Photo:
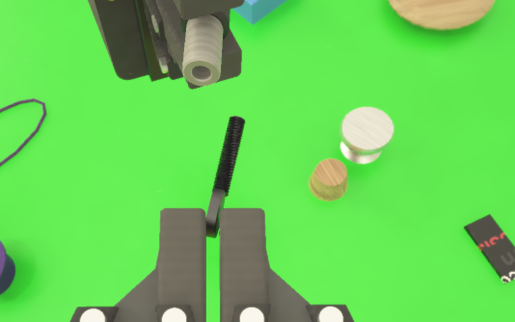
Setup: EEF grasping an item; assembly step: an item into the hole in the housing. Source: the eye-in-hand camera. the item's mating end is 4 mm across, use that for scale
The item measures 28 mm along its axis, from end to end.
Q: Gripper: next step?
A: Tilt the item's tail end 10 deg right and 12 deg to the near side, pivoting on its tip. Move the item 9.0 mm left and 0.9 mm to the near side. Then push it straight in.
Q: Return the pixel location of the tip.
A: (237, 119)
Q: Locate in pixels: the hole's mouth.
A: (201, 73)
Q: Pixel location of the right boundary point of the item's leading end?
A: (245, 121)
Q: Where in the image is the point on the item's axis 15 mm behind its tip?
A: (223, 180)
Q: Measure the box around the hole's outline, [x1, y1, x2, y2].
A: [191, 66, 210, 80]
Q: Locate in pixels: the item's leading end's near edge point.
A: (237, 115)
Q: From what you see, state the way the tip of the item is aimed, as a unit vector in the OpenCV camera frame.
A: [0.22, -0.97, 0.14]
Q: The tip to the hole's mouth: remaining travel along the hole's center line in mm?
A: 11.3 mm
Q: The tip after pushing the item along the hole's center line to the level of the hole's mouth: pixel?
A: (239, 79)
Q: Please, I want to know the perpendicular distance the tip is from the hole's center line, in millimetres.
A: 9.1 mm
